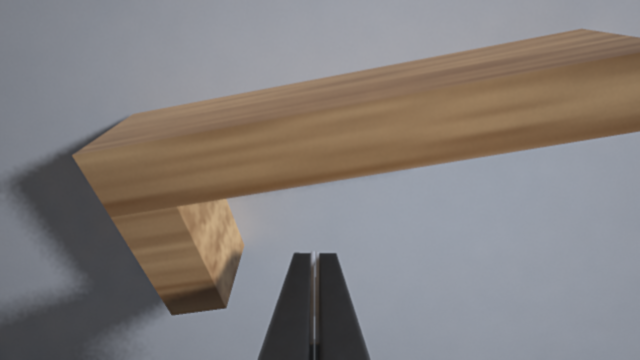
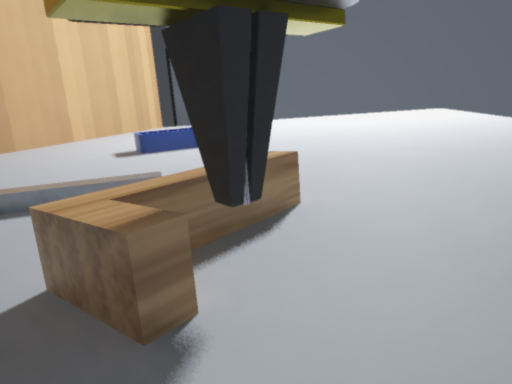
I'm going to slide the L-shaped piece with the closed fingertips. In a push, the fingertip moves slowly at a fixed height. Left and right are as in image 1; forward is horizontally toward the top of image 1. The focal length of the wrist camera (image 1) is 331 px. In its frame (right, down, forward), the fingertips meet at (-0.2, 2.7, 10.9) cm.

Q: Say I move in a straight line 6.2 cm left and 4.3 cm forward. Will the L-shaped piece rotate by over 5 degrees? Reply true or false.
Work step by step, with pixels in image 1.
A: The push goes from (315, 263) to (76, 141).
In image 1, it goes mostly left.
The center of mass is at (310, 150). Projected to the push's height, it's at (309, 166).
The push's line passes below the center of mass.
Pushing left, below the center of mass, turns it clockwise.
Answer: true

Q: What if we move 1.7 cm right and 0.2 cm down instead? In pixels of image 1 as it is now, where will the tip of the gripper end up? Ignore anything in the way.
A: (366, 258)

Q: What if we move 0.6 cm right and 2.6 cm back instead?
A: (332, 316)
